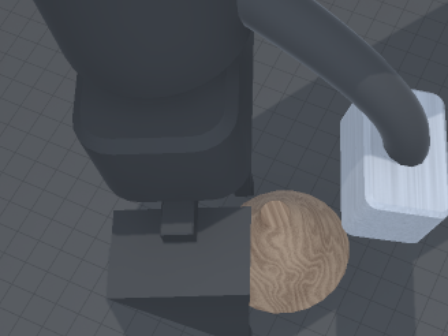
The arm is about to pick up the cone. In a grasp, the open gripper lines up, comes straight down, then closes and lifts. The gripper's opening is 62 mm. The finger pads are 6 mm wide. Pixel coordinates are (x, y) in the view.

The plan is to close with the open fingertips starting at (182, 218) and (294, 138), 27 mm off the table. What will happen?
The fingers miss it, and close on air.
